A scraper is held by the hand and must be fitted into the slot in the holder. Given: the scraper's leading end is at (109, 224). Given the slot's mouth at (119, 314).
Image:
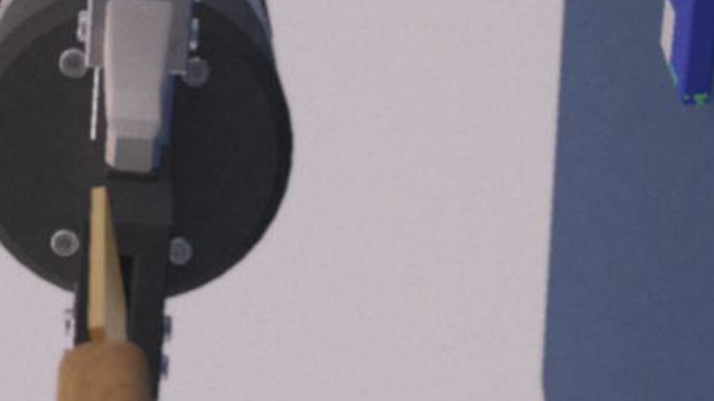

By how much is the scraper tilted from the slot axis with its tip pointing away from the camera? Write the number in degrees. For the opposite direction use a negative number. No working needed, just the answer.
0
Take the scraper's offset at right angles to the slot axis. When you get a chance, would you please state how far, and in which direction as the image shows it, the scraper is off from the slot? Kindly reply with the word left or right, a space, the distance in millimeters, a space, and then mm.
left 2.1 mm
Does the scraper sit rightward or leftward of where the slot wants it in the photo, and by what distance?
Leftward, 2.1 mm
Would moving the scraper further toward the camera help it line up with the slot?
No
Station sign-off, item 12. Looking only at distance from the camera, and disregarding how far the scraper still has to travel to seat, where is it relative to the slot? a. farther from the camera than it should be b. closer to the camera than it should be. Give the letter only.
b
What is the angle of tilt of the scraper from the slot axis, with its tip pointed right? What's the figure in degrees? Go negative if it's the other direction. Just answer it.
-1
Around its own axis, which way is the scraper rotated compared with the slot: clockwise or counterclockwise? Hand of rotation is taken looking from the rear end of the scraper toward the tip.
Counterclockwise
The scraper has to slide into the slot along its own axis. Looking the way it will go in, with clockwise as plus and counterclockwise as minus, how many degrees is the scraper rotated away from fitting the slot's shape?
-13°
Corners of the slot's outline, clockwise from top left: (114, 256), (133, 257), (125, 370), (106, 369)
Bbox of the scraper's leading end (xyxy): [103, 206, 115, 242]
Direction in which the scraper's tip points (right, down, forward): [-0.03, -0.47, 0.88]
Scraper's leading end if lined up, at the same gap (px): (119, 328)
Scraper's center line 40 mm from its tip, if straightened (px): (101, 358)
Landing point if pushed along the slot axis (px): (109, 211)
